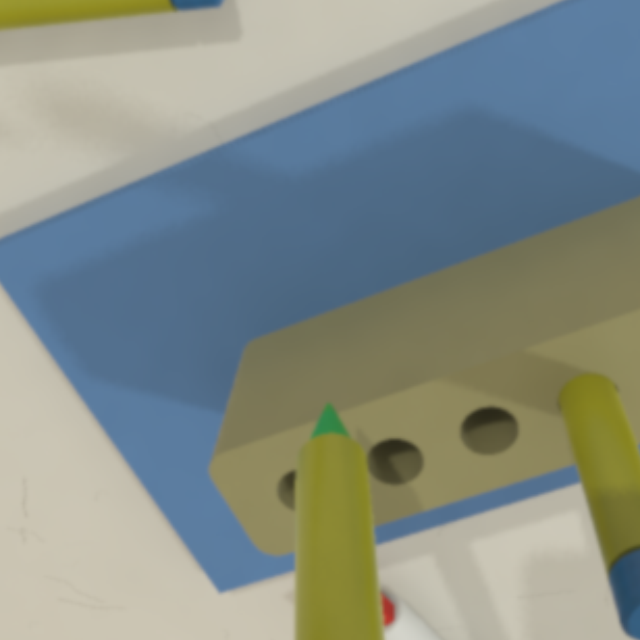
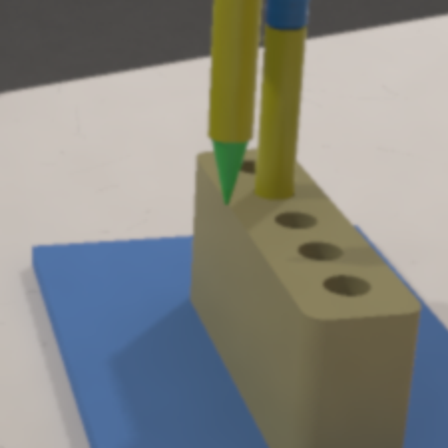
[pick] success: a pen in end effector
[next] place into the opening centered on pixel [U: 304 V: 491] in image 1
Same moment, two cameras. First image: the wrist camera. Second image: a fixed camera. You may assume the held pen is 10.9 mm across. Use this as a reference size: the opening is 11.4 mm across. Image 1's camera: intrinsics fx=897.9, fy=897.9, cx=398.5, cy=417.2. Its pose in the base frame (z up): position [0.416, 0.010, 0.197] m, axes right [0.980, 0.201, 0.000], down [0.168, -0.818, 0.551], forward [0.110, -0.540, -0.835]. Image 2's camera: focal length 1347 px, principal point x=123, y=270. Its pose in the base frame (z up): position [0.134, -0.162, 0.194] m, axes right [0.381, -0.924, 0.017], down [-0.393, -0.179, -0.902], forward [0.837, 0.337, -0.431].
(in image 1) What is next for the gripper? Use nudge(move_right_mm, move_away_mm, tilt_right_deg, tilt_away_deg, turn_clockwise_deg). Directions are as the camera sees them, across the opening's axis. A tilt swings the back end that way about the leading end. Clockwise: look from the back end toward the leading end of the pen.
nudge(-2.3, 31.0, -5, 1, 0)
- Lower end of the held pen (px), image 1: x=328, y=405
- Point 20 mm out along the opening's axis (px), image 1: x=295, y=559
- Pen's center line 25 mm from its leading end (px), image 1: x=332, y=495
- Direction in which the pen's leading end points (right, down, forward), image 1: [-0.09, -0.54, 0.84]
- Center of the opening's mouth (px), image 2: x=346, y=285
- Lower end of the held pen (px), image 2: x=226, y=204
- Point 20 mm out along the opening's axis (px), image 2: x=354, y=207
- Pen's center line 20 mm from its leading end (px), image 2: x=231, y=123
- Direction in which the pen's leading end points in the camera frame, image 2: [-0.02, 0.94, 0.35]
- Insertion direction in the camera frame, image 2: [-0.02, 0.90, 0.43]
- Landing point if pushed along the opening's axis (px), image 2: x=223, y=261
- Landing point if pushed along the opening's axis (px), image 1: x=334, y=361
